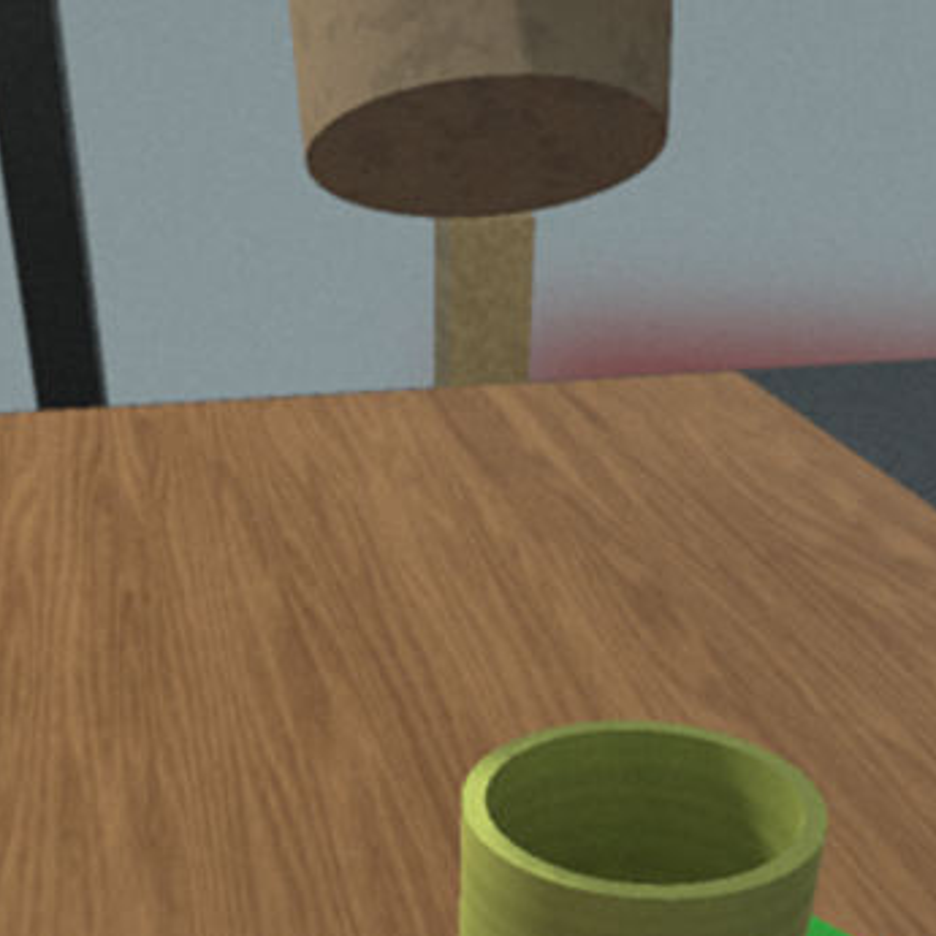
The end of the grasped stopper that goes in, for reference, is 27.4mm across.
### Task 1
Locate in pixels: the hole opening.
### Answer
(642, 800)
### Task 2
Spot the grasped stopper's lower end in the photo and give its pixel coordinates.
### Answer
(485, 154)
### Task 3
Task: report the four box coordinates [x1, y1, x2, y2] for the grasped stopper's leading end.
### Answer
[306, 74, 667, 218]
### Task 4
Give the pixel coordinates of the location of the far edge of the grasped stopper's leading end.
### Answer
(500, 216)
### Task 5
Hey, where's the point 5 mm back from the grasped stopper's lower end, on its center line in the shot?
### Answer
(482, 78)
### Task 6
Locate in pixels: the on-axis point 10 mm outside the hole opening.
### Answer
(652, 697)
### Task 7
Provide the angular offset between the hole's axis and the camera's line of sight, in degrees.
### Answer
61 degrees
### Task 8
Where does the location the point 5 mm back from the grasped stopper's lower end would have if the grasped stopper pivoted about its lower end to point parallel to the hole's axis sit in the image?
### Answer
(487, 71)
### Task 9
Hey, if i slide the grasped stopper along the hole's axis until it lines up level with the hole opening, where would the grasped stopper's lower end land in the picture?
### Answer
(472, 786)
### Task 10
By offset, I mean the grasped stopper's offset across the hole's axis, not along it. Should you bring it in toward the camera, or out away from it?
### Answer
In toward the camera
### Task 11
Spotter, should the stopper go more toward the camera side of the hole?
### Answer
Yes
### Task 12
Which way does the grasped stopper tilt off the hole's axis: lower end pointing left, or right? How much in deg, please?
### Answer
Right, 5 degrees
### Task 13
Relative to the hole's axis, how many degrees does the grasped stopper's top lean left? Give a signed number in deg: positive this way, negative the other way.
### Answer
5
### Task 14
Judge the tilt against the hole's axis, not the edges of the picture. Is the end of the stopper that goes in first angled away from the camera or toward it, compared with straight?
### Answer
toward
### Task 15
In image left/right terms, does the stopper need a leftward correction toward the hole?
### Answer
No
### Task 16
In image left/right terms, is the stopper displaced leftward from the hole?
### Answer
Yes
